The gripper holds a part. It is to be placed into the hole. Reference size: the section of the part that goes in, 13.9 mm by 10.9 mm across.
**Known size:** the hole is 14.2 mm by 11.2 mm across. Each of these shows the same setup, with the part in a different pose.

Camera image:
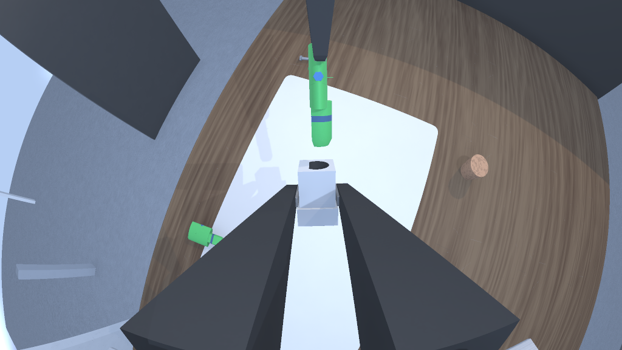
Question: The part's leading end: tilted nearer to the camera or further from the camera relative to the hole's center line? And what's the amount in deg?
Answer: 0.4 degrees further
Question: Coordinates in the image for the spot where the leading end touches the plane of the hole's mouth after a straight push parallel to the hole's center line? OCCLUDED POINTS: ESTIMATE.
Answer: [319, 164]

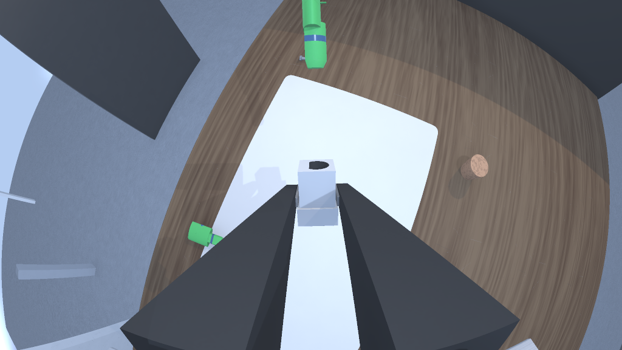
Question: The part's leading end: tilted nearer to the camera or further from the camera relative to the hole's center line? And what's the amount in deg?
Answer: 0.0 degrees
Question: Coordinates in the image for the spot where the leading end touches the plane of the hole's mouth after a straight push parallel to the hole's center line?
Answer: [316, 165]

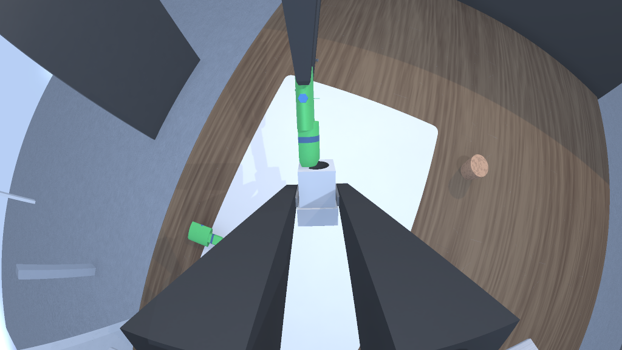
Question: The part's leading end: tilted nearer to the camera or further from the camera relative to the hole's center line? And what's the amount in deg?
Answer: 3.4 degrees nearer
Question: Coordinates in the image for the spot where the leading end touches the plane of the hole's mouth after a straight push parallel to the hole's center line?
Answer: [307, 166]

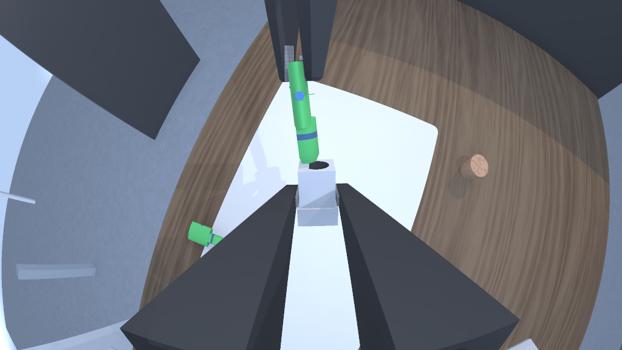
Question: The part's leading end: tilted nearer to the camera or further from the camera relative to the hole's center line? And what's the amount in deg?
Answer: 0.0 degrees
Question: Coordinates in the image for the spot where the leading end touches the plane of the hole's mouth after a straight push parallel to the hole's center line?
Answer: [307, 165]

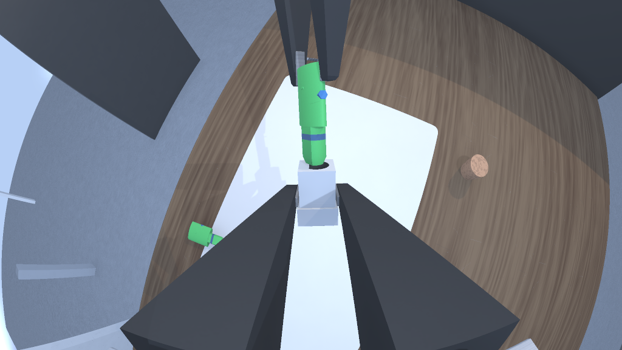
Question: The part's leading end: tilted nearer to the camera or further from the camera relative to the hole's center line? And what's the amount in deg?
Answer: 6.9 degrees nearer
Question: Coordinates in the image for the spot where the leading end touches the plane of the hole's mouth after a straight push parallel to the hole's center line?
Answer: [314, 166]
